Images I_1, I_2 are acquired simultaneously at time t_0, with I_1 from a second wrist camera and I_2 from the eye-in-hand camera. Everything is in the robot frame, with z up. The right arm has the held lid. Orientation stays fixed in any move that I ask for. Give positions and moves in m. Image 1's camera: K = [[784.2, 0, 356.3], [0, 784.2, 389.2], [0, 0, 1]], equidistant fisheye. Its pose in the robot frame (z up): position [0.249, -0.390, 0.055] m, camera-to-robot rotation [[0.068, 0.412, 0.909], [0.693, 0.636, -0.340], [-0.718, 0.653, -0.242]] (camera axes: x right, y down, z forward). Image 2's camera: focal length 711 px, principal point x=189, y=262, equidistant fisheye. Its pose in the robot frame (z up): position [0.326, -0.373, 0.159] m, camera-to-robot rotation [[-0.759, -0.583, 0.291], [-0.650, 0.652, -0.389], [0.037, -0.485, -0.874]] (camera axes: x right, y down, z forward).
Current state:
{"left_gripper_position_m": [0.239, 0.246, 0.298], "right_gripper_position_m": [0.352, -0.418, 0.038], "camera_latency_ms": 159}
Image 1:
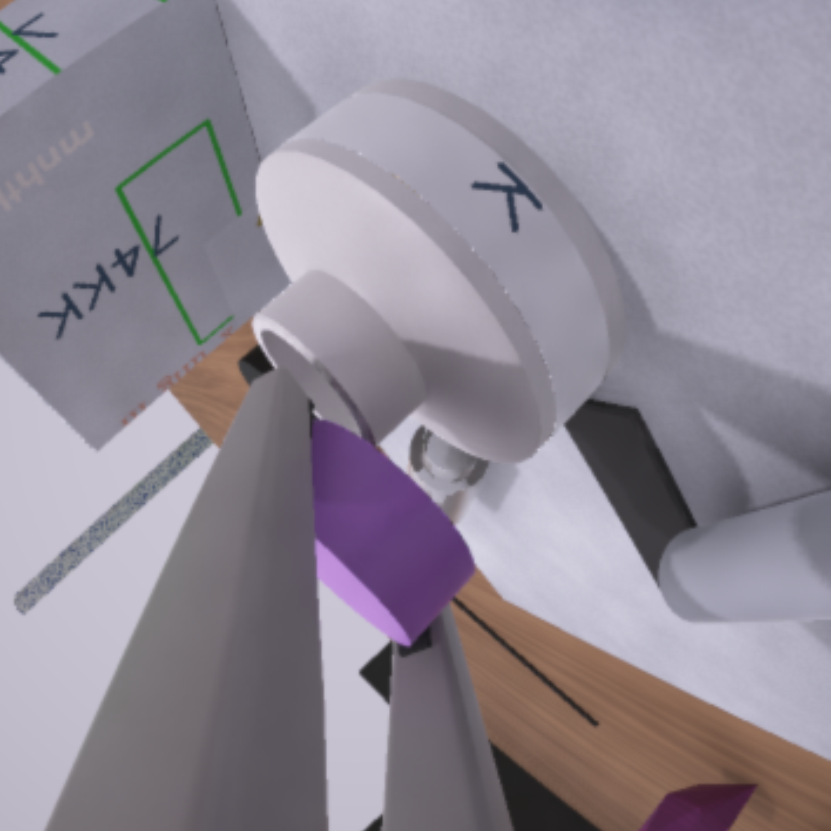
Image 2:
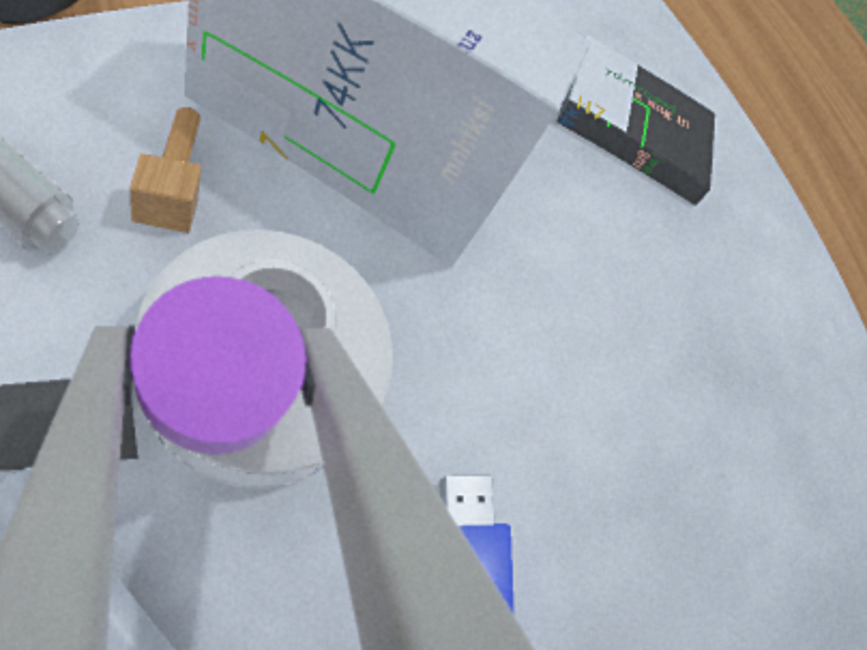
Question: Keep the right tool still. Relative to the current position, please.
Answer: [0.000, 0.000, 0.000]

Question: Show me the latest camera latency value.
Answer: 159 ms
